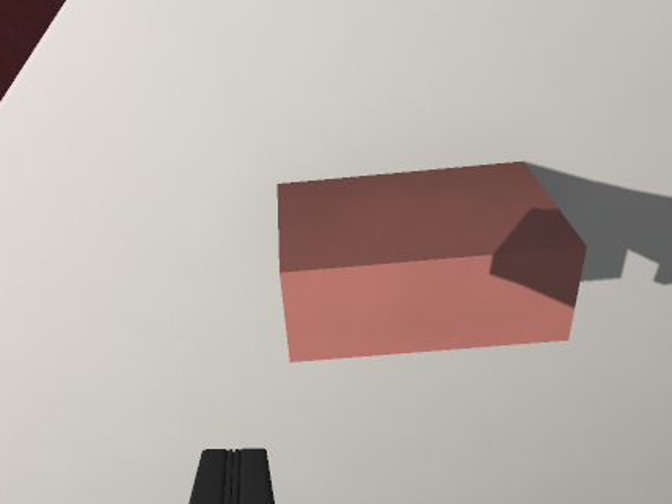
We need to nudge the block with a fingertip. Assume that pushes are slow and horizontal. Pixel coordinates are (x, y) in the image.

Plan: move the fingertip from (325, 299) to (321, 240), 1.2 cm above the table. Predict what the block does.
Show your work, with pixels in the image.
In the image, it goes mostly up.
The center of mass is at (412, 256). Projected to the push's height, it's at (403, 228).
The push's line passes left of the center of mass.
Pushing up, left of the center of mass, turns it clockwise.
Answer: It slides, and turns clockwise by about 25° (seen from above).
